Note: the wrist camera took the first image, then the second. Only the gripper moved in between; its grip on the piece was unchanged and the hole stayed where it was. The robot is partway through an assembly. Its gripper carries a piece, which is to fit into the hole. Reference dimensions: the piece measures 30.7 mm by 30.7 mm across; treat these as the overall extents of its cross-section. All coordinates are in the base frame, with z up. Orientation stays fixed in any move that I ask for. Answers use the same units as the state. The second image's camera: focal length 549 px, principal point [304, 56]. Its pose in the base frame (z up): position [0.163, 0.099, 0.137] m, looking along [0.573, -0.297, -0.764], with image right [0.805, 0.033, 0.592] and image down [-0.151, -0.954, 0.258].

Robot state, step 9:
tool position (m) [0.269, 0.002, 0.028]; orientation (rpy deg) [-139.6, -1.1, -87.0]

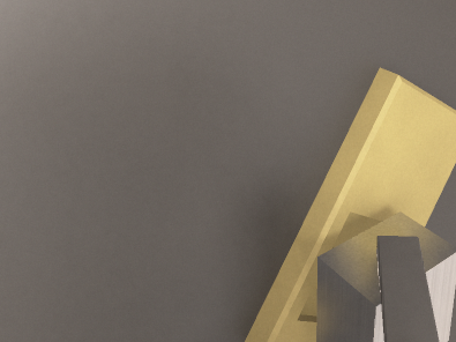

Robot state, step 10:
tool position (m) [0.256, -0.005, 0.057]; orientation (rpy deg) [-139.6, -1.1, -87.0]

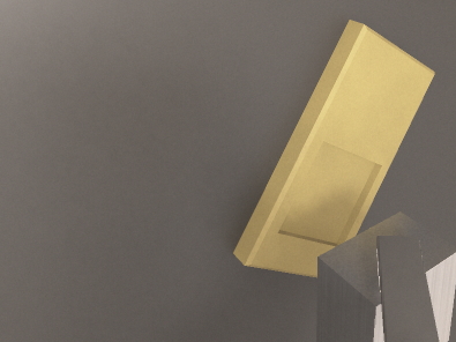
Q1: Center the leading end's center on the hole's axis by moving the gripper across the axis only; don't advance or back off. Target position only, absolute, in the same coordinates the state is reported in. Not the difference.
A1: [0.276, -0.005, 0.057]
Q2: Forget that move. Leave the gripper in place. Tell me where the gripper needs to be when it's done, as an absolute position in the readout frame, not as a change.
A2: [0.256, -0.005, 0.057]
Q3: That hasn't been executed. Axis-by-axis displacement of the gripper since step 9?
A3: [-0.013, -0.007, 0.029]
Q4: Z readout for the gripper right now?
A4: 0.057 m
